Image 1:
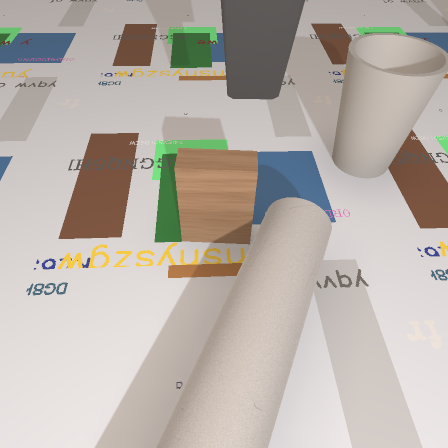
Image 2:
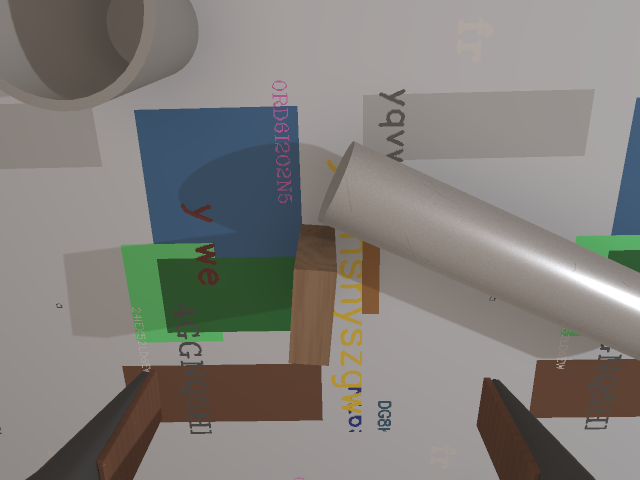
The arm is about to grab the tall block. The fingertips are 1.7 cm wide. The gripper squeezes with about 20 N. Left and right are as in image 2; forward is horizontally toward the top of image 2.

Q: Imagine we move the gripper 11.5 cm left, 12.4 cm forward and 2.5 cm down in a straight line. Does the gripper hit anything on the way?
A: No
